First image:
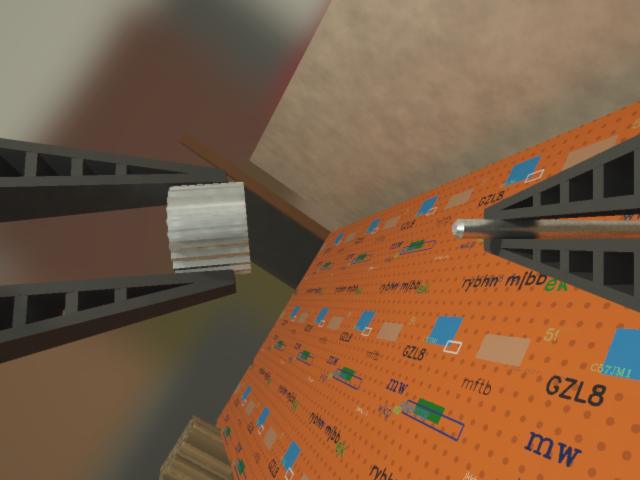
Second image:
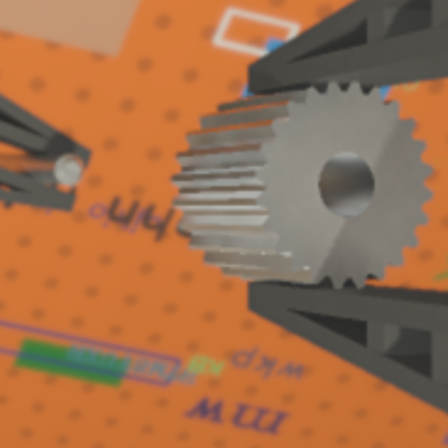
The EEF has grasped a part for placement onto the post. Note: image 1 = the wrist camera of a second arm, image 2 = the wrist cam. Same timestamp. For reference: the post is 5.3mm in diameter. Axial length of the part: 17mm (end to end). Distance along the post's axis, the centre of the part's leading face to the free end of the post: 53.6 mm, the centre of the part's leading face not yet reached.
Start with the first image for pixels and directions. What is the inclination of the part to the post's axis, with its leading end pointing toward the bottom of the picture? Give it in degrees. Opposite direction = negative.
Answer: -5
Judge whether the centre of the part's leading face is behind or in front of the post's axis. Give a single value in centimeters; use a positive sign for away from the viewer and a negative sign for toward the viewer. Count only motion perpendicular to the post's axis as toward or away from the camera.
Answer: 0.2
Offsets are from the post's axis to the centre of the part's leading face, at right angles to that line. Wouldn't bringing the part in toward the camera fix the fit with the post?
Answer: Yes
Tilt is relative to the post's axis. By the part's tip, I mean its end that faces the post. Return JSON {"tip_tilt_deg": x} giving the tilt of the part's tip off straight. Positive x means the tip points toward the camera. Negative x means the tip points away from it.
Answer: {"tip_tilt_deg": 3}
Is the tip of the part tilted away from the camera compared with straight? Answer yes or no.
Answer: no
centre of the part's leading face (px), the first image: (247, 227)
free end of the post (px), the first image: (454, 229)
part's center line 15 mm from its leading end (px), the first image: (183, 232)
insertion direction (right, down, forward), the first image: [0.98, 0.00, 0.21]
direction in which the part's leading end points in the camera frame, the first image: [0.98, -0.08, 0.16]
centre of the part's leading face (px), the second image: (252, 188)
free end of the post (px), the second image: (72, 170)
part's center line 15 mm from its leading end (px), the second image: (335, 185)
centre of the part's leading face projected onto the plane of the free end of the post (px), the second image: (85, 175)
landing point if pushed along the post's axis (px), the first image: (450, 228)
